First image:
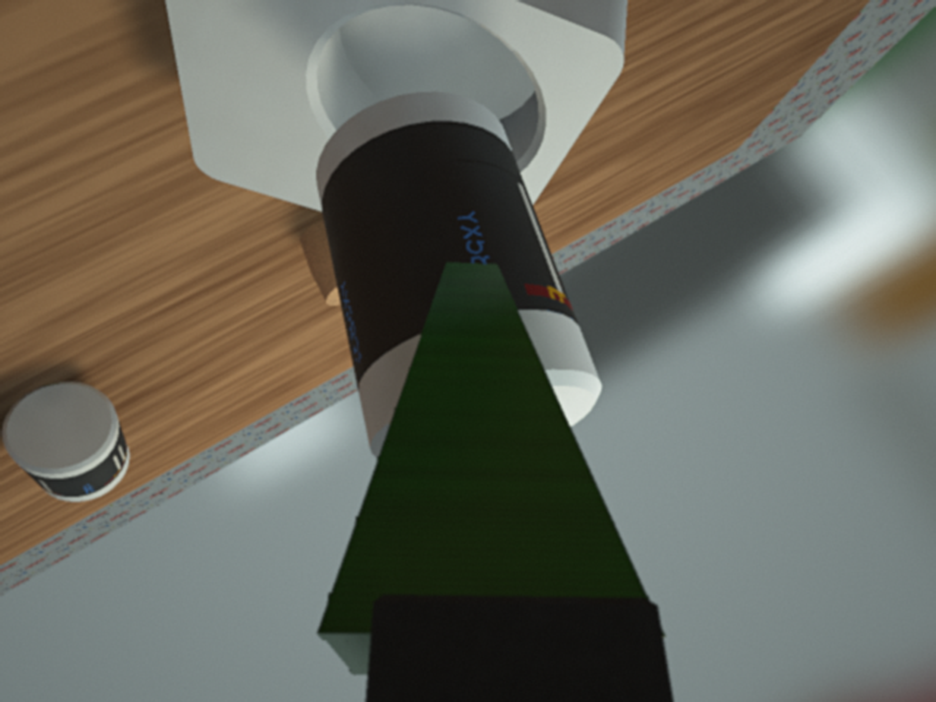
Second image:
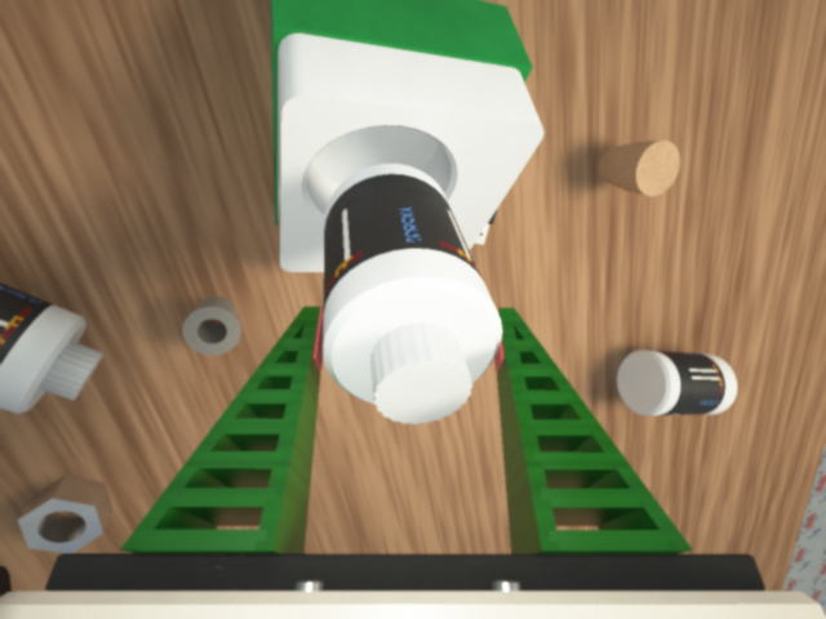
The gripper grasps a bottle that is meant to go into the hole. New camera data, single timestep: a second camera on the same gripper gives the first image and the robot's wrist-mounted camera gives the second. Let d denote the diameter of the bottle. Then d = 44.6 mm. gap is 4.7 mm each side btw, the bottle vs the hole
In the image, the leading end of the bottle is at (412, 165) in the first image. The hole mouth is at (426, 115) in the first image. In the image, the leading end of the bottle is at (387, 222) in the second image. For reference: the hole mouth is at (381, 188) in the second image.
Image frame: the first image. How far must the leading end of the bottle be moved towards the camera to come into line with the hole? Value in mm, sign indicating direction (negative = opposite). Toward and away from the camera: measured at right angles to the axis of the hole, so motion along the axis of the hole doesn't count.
0.2
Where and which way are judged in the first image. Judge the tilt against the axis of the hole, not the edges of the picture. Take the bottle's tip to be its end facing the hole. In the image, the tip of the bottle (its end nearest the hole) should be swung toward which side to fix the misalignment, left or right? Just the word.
right
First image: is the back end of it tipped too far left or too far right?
right
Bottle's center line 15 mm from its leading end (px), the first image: (427, 216)
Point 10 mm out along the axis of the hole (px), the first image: (418, 147)
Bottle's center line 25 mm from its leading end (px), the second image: (395, 261)
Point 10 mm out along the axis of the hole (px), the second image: (385, 209)
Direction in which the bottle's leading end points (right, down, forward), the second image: [-0.15, -0.64, 0.75]
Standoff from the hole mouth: 15.3 mm
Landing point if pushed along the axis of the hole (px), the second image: (381, 189)
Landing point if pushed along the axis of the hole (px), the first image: (424, 116)
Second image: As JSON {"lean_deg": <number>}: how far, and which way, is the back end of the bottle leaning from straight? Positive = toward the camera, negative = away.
{"lean_deg": 23}
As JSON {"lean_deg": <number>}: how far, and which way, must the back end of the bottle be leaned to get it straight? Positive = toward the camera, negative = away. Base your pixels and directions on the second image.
{"lean_deg": -23}
